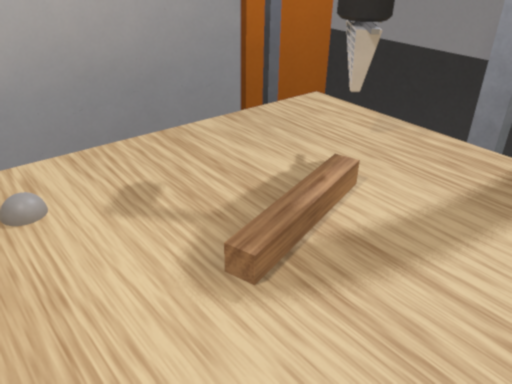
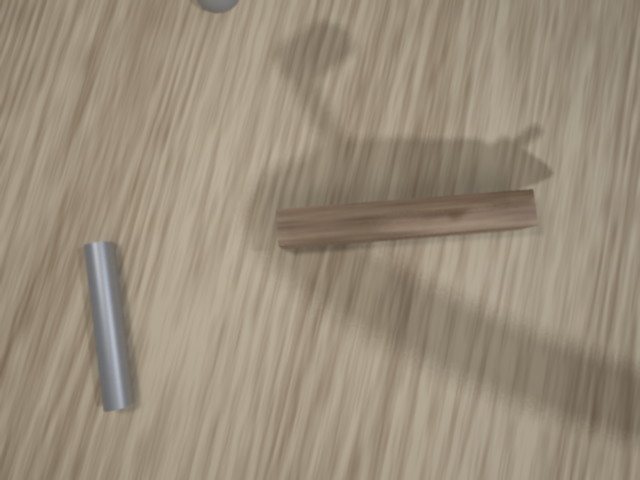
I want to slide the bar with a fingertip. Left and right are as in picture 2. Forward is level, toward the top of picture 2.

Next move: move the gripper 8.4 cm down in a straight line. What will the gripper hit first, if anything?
The table
